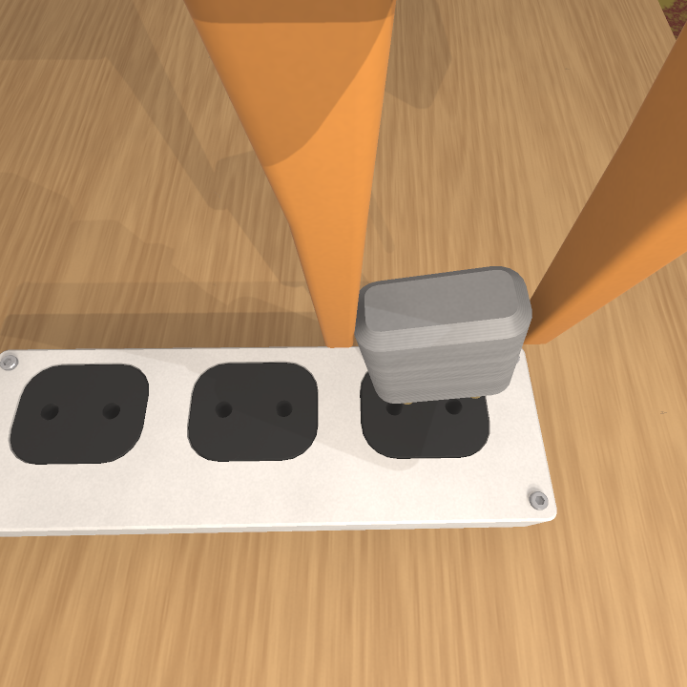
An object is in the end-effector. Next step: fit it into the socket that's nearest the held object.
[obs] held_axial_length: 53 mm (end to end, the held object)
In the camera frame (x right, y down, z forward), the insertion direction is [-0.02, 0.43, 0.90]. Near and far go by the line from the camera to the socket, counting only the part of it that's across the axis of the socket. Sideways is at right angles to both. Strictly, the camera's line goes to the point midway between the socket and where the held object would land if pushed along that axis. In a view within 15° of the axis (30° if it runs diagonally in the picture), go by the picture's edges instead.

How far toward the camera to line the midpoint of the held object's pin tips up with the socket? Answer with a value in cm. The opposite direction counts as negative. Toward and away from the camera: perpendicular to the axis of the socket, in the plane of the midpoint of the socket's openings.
-0.07

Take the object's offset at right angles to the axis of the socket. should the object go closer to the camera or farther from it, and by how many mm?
farther from the camera, 0.7 mm

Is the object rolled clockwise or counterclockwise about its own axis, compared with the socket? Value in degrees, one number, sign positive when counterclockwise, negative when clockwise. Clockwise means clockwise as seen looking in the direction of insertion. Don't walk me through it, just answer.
+0.5

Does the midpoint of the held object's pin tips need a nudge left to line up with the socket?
Yes

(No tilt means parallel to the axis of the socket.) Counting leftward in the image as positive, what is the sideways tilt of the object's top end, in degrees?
10.3°

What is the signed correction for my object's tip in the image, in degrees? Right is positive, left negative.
-10.3°
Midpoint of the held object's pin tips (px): [440, 394]
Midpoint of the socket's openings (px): [424, 406]
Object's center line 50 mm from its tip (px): [438, 307]
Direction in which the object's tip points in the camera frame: [0.19, 0.43, 0.88]
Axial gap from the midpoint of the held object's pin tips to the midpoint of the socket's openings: 1.66 cm
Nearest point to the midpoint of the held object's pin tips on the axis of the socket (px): [434, 388]
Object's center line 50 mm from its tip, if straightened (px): [494, 306]
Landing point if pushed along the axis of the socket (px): [430, 412]
